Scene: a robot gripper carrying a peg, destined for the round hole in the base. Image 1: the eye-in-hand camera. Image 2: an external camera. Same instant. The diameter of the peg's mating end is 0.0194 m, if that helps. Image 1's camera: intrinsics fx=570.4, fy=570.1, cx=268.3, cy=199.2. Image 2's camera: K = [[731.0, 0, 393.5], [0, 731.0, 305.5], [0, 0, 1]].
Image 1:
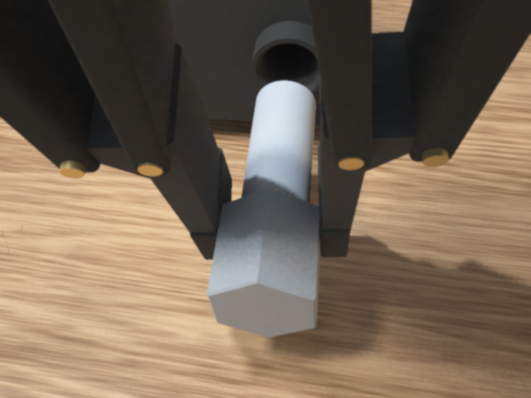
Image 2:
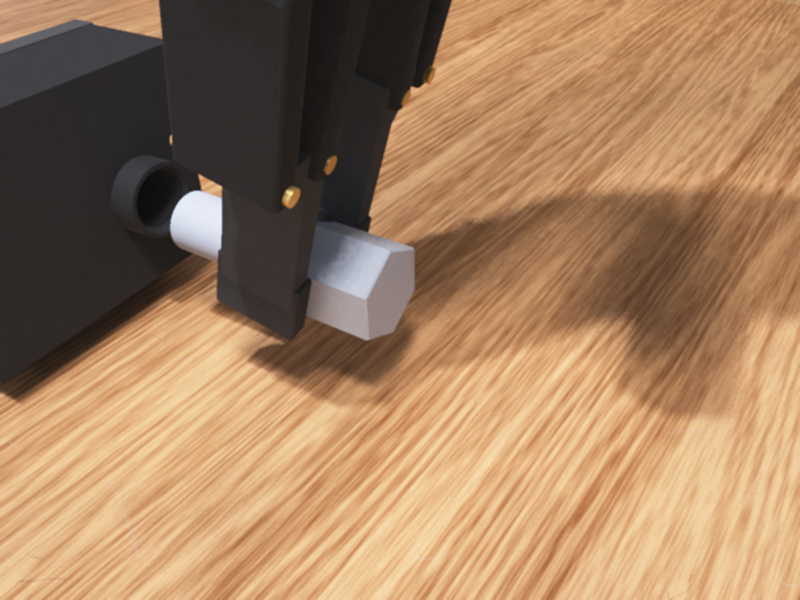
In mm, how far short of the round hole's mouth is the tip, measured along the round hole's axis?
12.2 mm
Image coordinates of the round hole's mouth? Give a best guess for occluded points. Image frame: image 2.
[163, 200]
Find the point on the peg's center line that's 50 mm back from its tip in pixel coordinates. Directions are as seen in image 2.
[319, 267]
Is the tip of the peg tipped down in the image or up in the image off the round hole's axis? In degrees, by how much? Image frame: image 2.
Up, 1 degree
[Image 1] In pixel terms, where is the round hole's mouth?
[289, 70]
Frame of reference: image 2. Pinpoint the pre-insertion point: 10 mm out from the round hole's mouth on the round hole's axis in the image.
[186, 207]
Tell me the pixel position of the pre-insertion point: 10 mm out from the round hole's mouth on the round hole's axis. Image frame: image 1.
[286, 90]
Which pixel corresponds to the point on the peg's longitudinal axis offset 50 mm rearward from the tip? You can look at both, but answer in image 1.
[272, 229]
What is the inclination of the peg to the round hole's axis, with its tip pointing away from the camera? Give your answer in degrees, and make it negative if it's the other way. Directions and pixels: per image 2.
-1
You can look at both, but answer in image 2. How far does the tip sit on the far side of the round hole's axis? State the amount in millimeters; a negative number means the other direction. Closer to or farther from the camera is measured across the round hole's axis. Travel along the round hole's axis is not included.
2.5
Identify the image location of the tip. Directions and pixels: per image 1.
[285, 104]
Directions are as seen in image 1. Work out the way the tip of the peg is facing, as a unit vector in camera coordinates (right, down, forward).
[0.09, -0.79, 0.61]
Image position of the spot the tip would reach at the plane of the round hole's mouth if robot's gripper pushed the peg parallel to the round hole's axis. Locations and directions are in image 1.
[288, 80]
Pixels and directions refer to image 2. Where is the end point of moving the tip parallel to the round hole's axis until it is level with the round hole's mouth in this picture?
[165, 211]
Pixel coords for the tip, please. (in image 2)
[193, 220]
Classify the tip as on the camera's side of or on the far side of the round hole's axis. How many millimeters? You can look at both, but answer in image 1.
Far side, 3.9 mm
